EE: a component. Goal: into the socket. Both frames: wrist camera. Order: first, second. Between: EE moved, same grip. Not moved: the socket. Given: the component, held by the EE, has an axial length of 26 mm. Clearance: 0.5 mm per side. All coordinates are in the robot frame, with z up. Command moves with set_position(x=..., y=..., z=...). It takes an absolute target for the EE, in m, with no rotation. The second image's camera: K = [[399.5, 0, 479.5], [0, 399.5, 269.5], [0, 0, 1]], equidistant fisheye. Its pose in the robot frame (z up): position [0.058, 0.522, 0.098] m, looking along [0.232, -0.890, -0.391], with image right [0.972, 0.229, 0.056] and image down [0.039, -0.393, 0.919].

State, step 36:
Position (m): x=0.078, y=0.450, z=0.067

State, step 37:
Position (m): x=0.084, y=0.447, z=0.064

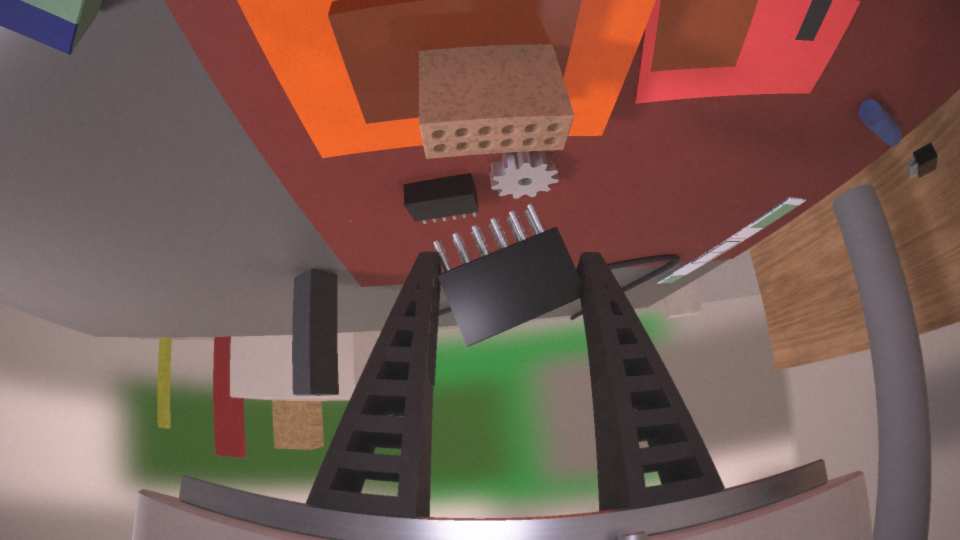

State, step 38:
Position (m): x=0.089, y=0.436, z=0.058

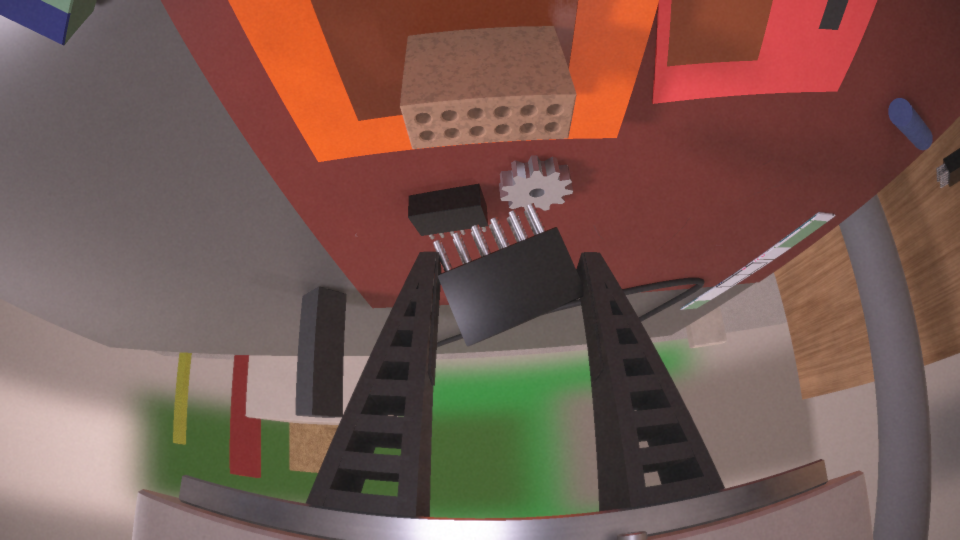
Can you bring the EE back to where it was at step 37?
set_position(x=0.084, y=0.447, z=0.064)

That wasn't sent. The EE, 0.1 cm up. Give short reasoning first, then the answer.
Now at x=0.089, y=0.436, z=0.058
Move by x=0.000, y=0.000, z=0.001
x: 0.089 + 0.000 = 0.089
y: 0.436 + 0.000 = 0.436
z: 0.058 + 0.001 = 0.059
=> set_position(x=0.089, y=0.436, z=0.059)
